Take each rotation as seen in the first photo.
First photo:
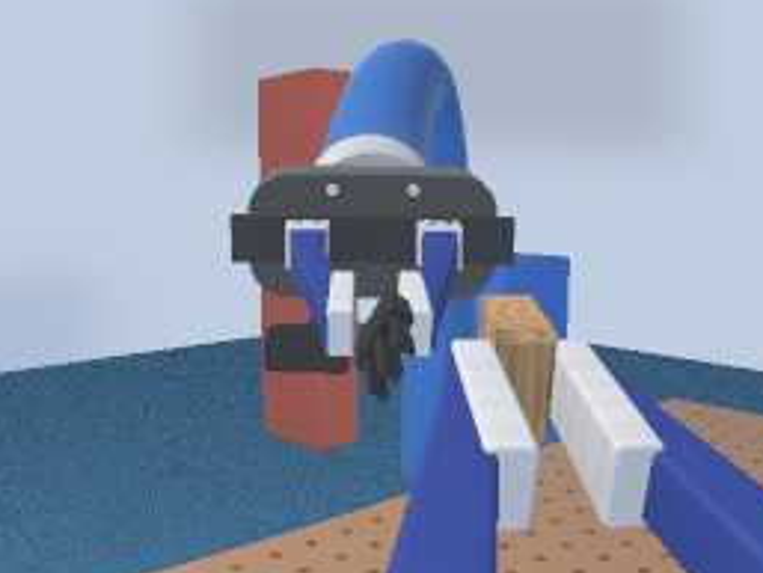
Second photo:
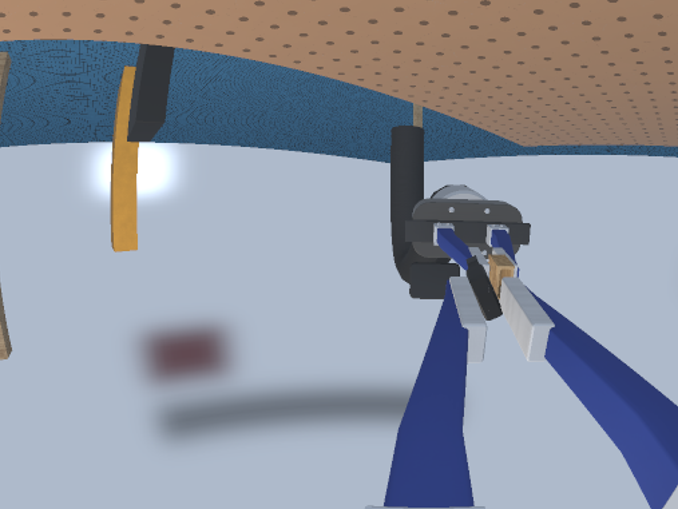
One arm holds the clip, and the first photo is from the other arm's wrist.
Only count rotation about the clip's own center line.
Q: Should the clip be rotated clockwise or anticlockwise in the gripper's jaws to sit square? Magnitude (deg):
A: 28 degrees anticlockwise
